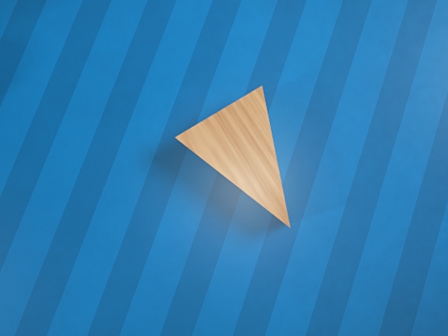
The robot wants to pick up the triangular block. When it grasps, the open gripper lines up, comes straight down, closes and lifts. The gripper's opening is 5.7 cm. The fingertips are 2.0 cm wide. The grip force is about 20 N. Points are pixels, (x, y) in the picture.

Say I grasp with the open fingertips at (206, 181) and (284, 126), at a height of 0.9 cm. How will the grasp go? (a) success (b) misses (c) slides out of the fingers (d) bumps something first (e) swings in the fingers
a
